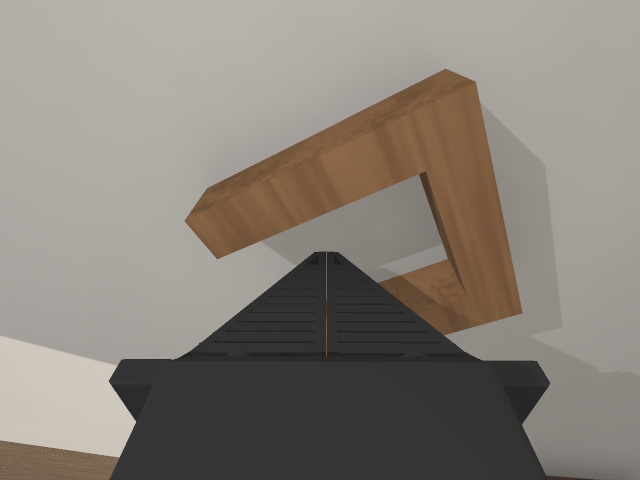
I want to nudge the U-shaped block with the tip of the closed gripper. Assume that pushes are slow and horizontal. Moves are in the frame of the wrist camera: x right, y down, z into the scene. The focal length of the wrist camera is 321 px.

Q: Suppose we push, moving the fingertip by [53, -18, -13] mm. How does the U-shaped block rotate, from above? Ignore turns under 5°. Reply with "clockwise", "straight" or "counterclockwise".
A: straight

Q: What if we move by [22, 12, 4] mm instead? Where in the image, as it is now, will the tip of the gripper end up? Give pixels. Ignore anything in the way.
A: [386, 298]

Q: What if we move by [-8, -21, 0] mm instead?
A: [304, 206]
